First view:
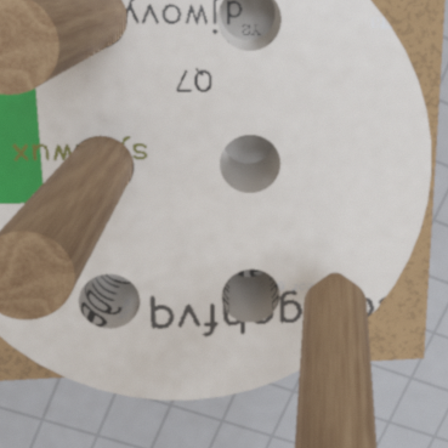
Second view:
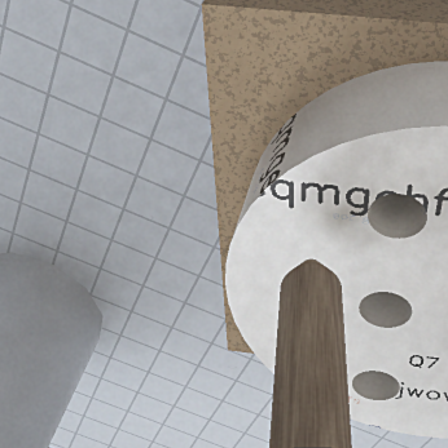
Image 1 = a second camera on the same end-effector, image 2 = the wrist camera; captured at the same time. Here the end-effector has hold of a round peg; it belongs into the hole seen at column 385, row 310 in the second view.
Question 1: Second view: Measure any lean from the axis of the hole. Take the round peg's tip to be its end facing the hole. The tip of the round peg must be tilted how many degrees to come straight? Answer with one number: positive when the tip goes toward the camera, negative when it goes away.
+11°
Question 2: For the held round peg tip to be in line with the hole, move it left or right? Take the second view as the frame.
right
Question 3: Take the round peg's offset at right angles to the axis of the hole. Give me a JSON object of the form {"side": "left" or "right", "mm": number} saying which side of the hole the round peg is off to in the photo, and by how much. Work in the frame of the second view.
{"side": "left", "mm": 20.7}
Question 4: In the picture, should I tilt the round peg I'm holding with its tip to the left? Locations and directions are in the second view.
No
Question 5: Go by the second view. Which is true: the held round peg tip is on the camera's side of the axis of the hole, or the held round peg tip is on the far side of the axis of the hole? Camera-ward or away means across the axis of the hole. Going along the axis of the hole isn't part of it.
camera's side
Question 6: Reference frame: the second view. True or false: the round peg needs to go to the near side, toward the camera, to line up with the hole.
False
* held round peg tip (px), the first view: (335, 281)
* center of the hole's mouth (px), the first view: (250, 164)
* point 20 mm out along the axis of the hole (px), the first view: (252, 188)
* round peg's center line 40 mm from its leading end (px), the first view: (335, 407)
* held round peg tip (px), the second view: (311, 267)
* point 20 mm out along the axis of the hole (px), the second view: (381, 370)
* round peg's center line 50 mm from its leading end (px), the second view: (310, 431)
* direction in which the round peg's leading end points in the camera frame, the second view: [0.00, -0.41, 0.91]
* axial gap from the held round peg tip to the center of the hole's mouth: 12.4 mm
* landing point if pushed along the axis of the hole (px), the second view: (317, 233)
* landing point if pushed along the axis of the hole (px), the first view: (328, 261)
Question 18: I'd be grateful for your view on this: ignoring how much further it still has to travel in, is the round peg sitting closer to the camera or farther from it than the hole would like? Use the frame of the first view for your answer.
farther
